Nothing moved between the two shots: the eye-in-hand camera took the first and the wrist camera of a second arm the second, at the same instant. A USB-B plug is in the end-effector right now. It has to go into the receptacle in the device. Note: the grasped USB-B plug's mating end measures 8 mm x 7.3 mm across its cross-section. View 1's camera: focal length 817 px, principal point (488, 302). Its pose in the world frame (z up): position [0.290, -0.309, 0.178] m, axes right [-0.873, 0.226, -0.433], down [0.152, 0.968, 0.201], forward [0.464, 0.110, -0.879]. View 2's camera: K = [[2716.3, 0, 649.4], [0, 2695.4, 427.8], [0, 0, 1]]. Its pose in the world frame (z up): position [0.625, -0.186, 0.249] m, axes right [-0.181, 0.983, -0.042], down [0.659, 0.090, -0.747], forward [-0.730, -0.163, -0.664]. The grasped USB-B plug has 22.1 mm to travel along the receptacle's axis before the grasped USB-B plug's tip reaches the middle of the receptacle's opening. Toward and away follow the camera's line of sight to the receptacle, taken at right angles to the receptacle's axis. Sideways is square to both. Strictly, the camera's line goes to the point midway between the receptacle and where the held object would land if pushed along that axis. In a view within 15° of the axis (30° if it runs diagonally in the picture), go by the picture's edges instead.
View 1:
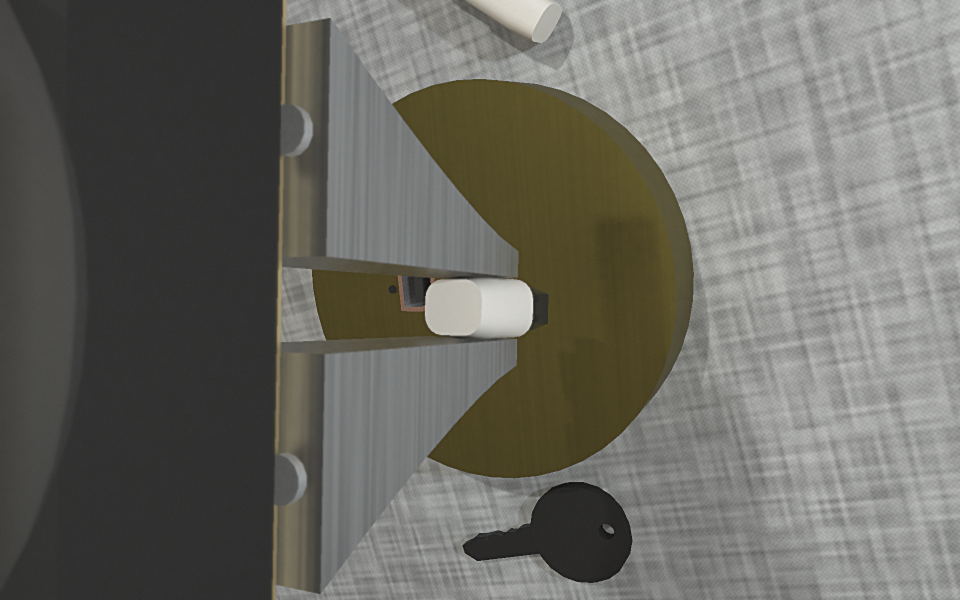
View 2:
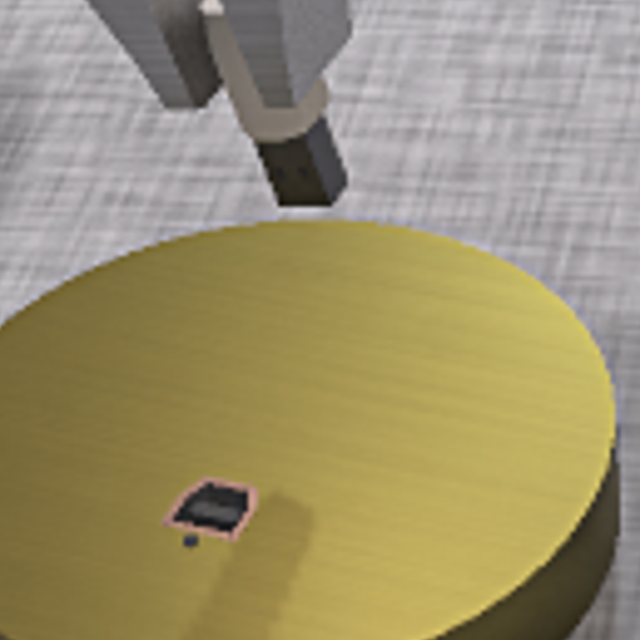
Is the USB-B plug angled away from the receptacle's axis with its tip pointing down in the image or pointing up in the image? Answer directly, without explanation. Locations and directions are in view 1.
down
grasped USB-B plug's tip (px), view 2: (318, 192)
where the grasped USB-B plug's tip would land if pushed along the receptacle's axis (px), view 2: (338, 322)
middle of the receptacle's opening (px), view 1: (417, 289)

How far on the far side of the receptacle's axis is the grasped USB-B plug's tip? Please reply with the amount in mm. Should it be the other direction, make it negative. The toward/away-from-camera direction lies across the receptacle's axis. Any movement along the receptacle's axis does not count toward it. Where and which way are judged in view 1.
-35.9

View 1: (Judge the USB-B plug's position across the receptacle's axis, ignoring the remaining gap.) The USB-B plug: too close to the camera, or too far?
Too close
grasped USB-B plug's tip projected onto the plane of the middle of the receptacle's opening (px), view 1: (570, 287)
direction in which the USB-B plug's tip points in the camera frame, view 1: [0.44, 0.01, 0.90]
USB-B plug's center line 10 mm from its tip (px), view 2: (293, 129)
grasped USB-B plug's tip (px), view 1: (530, 308)
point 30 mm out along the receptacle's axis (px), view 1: (341, 317)

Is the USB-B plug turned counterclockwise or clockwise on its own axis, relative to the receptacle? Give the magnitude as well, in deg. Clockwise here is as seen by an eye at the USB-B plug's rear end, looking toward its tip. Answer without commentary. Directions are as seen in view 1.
0°

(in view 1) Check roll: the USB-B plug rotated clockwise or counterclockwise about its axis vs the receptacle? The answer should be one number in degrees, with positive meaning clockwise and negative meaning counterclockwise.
0
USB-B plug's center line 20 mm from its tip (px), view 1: (483, 307)
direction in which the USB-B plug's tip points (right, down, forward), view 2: [0.24, 0.77, 0.59]
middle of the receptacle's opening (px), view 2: (214, 507)

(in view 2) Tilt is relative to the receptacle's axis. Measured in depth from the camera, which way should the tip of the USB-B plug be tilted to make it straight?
Away from the camera

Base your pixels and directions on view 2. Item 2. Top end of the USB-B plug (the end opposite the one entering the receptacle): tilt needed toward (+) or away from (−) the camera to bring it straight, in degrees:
7°

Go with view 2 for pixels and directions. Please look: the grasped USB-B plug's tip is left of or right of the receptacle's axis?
right

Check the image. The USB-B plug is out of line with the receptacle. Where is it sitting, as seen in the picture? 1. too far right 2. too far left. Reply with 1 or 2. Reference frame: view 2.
1
